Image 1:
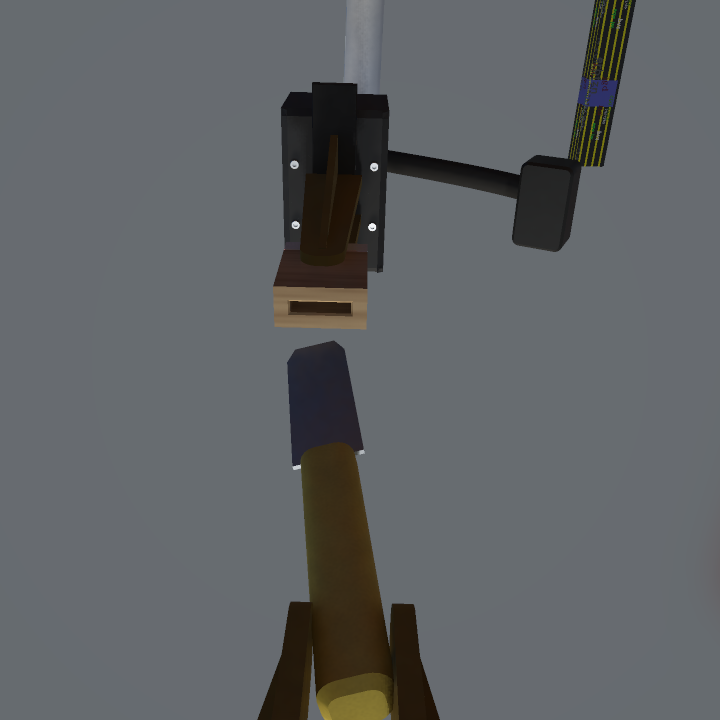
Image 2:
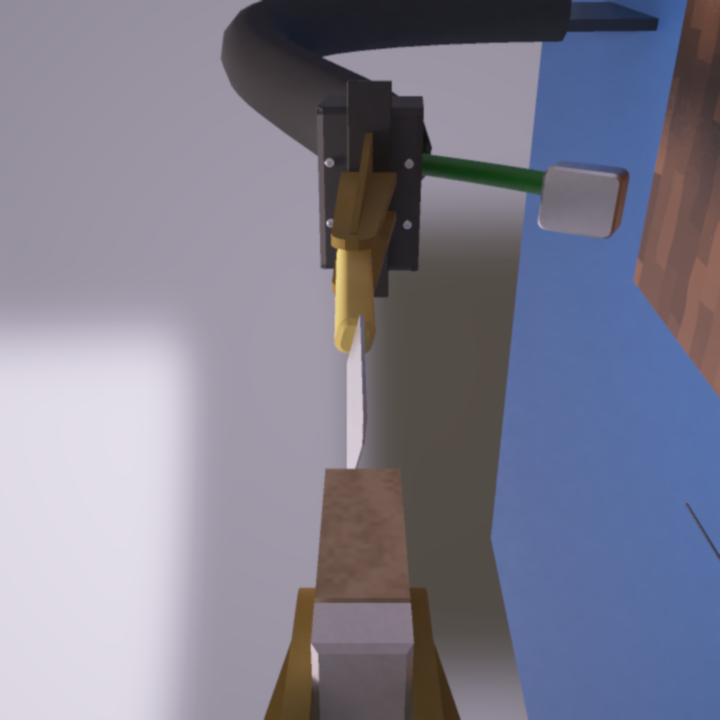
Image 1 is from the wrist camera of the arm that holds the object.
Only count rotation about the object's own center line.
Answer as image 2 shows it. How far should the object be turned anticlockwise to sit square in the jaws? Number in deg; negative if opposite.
13
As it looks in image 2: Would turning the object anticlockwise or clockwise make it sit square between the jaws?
Anticlockwise
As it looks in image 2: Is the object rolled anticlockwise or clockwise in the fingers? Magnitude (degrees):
13° clockwise
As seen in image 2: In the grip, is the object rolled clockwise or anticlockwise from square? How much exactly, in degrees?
13° clockwise
